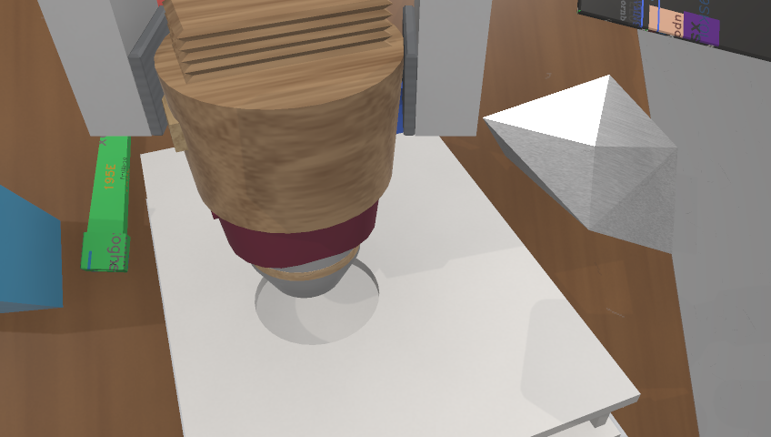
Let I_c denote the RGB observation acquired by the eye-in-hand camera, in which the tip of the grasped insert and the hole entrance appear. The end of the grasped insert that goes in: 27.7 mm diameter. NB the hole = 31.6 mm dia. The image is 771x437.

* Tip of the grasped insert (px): (307,271)
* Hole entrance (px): (317,293)
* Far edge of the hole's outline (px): (312,250)
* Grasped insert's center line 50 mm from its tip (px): (288,99)
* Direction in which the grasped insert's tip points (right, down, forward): [0.00, 0.76, 0.65]
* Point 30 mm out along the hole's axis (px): (307,204)
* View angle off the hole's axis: 41 deg
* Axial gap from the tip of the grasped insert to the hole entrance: 3.4 mm
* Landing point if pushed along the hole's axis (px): (308,280)
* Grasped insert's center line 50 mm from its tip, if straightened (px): (286,103)

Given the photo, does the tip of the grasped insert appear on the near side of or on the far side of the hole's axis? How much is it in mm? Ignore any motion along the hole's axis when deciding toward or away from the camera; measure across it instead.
Far side, 5.0 mm

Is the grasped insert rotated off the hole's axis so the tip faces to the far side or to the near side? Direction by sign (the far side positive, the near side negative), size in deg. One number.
-1
